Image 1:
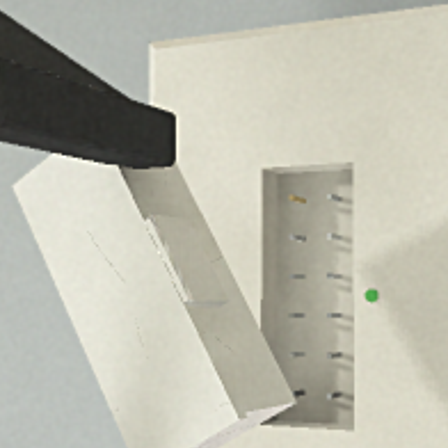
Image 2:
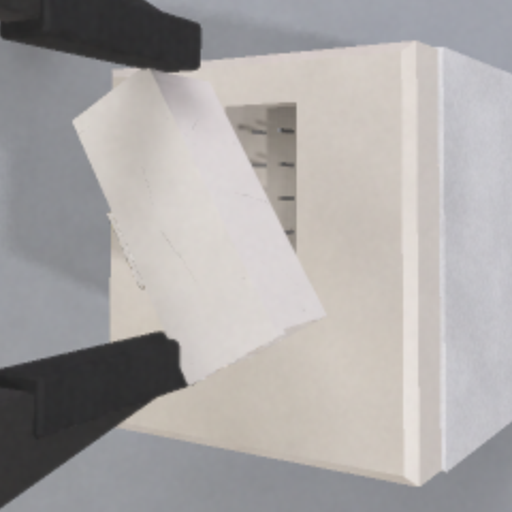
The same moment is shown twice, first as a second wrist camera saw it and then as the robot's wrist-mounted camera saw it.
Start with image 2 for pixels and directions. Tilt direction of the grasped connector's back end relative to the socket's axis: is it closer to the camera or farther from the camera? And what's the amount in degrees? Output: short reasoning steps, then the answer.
Leading end at [229, 217]
10 mm back along its center line: [193, 219]
If it were straight, that would be at [189, 219]
The difference has a component of 3.6 px closer to the camera
At about 5.79 px/mm, that's 3.6 / 5.79 = 0.6 mm
Its back end leans asin(0.6 / 10) = 3° that way, so its leading end points farther from the camera
Answer: Closer, 3°
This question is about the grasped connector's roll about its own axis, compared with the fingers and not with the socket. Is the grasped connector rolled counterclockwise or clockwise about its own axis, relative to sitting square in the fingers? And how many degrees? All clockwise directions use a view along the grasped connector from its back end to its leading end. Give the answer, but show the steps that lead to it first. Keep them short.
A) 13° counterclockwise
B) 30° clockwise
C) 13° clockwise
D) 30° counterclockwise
Across its leading end, its midline runs from [176, 107] to [287, 337]
Square in the fingers, that would run from [229, 87] to [228, 349]
So it's rolled about 30° counterclockwise
Answer: D
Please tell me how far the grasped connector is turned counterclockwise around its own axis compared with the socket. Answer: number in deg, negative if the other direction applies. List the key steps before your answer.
Across its leading end, its midline runs from [176, 107] to [287, 337]
Matched to the socket, that would run from [229, 87] to [228, 349]
So it's rolled about 30° counterclockwise
Answer: +30
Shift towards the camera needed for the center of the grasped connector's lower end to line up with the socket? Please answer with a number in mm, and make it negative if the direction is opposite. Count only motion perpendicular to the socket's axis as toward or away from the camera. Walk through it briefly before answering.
Image 2: leading end at [229, 217], socket at [259, 215]
Image 1: leading end at [188, 295], socket at [306, 295]
Let g be the gap along the axis, d the offset away from image 2's camera, and s the offset downward in image 2
s ≈ 0.1 mm
In image 2 it looks 4.6 mm out along the axis: 0.53 g + 0.85 d = 4.6
In image 1 it looks 15.6 mm out along the axis: 0.36 g - 0.93 d + 0.09 s = 15.6
Solving: g = 21.9 mm, d = -8.3 mm
Answer: -8.3
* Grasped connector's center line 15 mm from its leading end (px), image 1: [123, 294]
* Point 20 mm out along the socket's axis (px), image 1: [251, 293]
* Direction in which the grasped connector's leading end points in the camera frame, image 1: [0.49, 0.05, 0.87]
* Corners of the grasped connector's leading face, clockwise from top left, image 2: [142, 131], [210, 82], [327, 315], [248, 359]
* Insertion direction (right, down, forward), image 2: [0.54, 0.04, 0.84]
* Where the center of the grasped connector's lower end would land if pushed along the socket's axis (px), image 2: [301, 214]
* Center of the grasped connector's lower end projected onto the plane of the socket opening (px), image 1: [255, 297]
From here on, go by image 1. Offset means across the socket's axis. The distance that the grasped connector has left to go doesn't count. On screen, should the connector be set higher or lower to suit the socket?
higher
